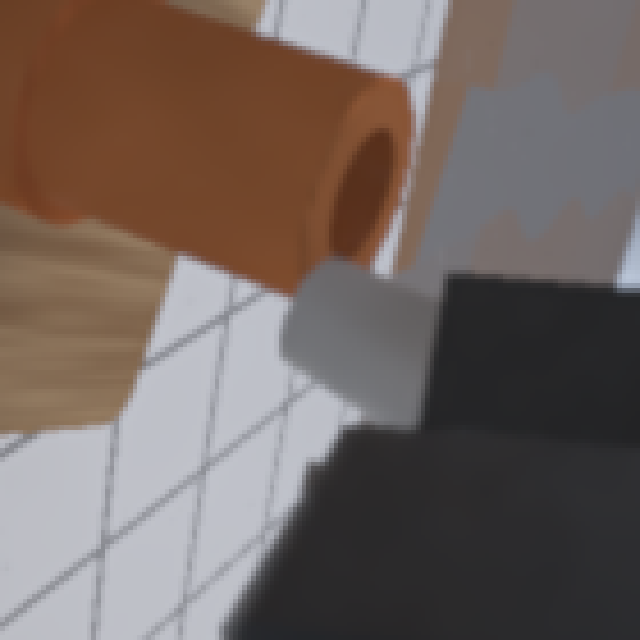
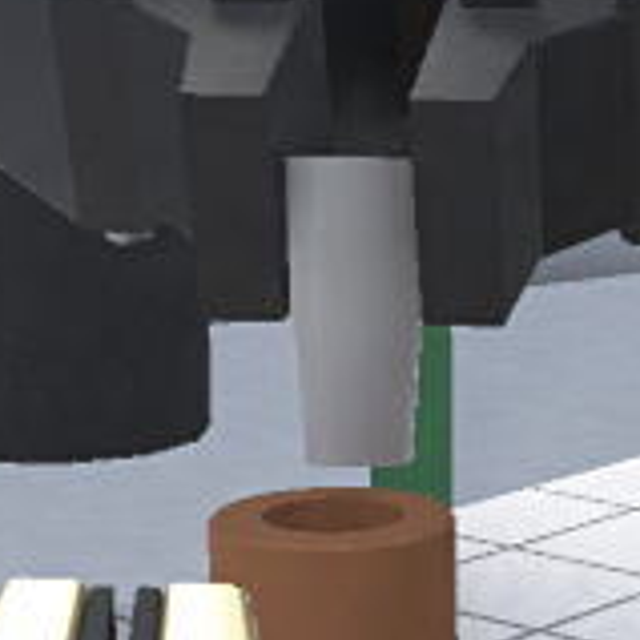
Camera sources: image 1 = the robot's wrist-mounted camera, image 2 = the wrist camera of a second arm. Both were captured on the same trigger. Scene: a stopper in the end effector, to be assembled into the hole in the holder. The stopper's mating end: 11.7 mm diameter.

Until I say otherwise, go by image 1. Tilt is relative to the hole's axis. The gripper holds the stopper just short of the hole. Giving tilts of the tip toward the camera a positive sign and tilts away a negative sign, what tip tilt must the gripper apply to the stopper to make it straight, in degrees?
+3°

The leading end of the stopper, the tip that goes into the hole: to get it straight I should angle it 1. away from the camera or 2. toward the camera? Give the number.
2

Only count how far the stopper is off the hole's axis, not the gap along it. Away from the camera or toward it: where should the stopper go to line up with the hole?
Away from it

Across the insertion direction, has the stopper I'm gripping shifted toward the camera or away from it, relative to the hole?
It has shifted toward the camera.
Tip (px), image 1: (313, 311)
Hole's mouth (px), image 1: (363, 195)
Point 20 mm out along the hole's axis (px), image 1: (582, 271)
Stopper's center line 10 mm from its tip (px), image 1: (418, 366)
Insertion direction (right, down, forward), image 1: [-0.91, -0.28, 0.30]
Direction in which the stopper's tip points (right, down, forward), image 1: [-0.86, -0.36, 0.37]
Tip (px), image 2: (357, 461)
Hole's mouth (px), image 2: (332, 514)
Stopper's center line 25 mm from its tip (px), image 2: (355, 182)
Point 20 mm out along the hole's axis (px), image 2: (327, 284)
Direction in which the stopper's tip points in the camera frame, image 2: [-0.02, 0.99, 0.15]
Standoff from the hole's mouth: 2 mm
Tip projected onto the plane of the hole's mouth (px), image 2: (358, 481)
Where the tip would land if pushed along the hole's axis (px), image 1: (293, 303)
